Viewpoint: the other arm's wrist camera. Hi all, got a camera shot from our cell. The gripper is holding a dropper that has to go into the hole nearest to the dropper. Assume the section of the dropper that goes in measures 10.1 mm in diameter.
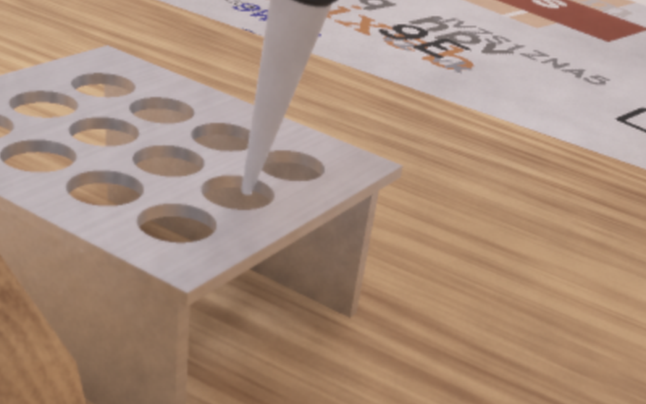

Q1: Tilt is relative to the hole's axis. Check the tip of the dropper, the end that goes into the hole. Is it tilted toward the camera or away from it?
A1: Away from it
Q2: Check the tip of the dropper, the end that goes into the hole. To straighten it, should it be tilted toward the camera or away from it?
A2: Toward the camera
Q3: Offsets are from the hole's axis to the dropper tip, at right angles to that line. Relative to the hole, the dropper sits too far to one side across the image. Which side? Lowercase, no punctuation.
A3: right
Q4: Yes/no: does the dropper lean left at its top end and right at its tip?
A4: no
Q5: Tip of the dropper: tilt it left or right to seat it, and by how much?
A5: Right by 9.6°
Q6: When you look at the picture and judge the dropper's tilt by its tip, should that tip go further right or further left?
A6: The tip should go further right.
